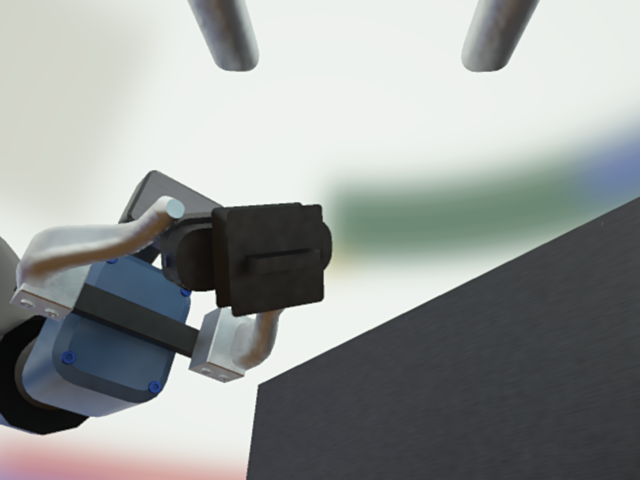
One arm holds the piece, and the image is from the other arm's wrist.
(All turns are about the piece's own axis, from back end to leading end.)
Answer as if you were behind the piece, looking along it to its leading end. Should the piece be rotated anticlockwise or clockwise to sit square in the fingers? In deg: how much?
anticlockwise, 31 degrees
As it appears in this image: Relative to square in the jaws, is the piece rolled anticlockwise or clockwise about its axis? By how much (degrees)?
anticlockwise, 31 degrees
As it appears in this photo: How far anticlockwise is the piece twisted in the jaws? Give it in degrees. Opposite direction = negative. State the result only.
31
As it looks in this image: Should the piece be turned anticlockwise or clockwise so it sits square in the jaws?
clockwise
